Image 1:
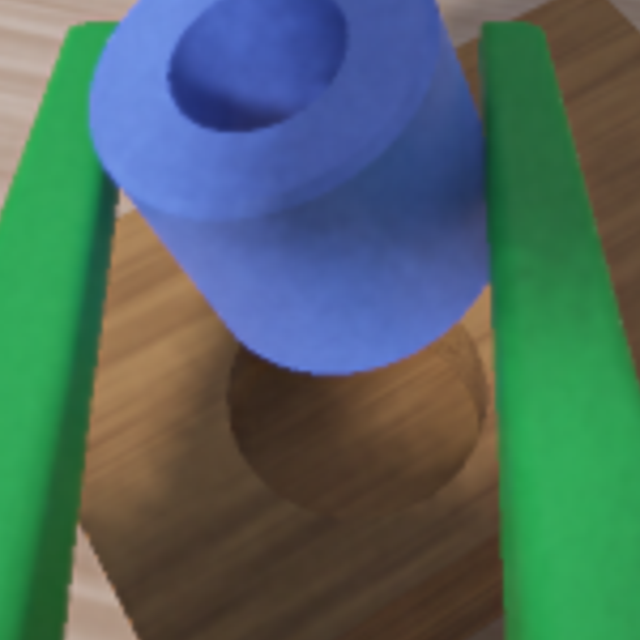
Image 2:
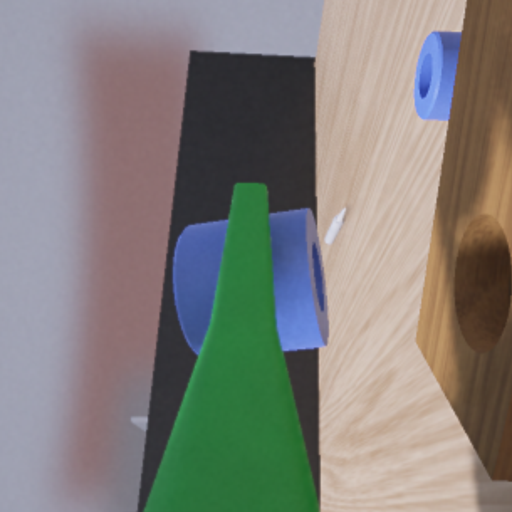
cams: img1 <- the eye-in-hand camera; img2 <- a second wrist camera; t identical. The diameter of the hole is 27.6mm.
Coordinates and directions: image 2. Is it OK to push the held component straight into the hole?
Not yet. Tilt the held component's tail end 9.0 deg toward the top of the picture and 12.5 deg toward the viewer, pivoting on its leading end. Then slide it straight in.
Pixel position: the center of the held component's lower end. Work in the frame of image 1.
(353, 229)
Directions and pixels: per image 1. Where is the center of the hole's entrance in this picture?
(357, 390)
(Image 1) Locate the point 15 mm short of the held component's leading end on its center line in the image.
(299, 131)
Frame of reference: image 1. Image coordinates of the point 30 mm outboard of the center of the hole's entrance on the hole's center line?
(352, 242)
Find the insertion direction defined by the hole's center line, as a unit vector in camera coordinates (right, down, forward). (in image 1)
[0.00, 0.61, 0.79]
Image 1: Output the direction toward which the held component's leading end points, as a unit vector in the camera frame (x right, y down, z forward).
[0.26, 0.59, 0.76]
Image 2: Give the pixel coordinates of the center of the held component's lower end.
(318, 276)
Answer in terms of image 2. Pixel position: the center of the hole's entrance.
(479, 283)
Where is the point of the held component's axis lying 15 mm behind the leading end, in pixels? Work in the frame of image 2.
(244, 286)
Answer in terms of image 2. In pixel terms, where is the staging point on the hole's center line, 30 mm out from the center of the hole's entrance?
(329, 277)
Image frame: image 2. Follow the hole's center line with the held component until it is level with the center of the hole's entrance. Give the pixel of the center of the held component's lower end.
(479, 282)
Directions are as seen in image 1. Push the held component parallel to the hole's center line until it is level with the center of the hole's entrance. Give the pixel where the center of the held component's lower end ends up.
(358, 390)
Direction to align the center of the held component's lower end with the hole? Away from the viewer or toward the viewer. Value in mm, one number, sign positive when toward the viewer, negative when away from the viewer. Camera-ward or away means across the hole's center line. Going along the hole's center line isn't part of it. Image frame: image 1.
0
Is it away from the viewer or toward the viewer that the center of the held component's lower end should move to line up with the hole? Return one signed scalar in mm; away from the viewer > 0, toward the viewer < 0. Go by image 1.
0
